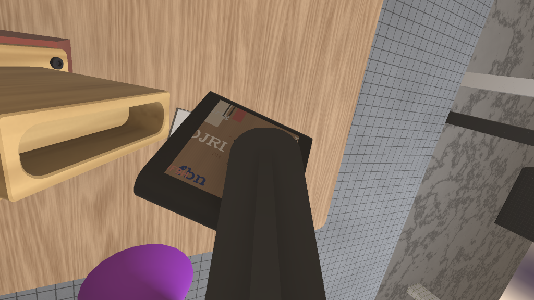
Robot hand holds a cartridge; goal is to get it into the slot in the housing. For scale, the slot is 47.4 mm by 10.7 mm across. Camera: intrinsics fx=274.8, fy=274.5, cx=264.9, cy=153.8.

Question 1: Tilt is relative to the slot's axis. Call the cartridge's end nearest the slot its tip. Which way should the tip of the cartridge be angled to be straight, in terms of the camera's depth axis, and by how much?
Away from the camera, 12°
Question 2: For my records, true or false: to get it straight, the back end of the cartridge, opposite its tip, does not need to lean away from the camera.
True
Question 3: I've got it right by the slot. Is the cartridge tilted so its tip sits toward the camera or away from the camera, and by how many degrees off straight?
Tip toward the camera, 12°
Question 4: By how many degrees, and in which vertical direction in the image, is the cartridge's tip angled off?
12° up
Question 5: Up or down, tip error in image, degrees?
Up 12°
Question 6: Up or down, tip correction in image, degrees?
Down 12°
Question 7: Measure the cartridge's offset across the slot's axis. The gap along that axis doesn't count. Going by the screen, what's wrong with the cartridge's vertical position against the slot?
It's high
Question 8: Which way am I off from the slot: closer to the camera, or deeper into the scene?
Deeper into the scene.
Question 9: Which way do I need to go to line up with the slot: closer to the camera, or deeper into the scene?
Closer to the camera.
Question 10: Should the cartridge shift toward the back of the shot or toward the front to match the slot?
Toward the front
